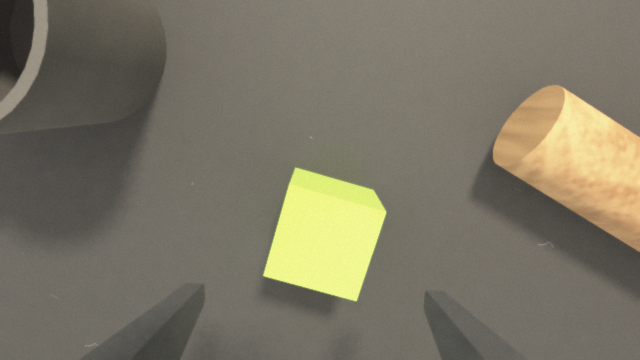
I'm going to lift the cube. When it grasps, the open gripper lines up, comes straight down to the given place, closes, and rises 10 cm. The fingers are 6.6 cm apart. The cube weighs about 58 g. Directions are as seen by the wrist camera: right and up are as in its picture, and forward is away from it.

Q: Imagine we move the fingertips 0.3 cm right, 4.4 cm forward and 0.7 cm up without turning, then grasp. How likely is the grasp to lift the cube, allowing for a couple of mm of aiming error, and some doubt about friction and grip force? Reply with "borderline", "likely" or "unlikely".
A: borderline
